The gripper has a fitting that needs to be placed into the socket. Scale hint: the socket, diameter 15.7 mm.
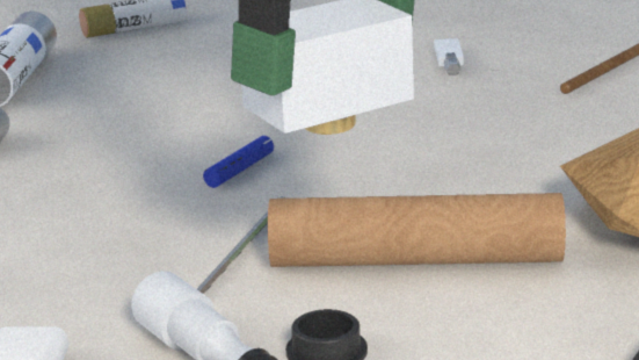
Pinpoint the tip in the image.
(329, 124)
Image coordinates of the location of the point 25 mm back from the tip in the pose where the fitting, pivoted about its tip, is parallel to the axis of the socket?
(326, 35)
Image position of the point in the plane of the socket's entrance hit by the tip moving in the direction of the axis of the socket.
(336, 319)
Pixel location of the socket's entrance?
(325, 324)
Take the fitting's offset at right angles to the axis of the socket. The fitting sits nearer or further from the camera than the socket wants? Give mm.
Further, 2.8 mm.
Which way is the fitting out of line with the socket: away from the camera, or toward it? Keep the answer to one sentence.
It is out of line away from the camera.
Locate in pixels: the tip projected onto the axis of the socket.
(317, 129)
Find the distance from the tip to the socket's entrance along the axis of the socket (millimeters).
59.7 mm
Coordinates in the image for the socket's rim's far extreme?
(325, 311)
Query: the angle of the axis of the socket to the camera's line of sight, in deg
60.8°
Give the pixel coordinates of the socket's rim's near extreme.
(326, 338)
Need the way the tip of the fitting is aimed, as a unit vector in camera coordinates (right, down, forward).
[0.05, 0.89, 0.44]
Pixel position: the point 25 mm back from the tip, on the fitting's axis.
(324, 35)
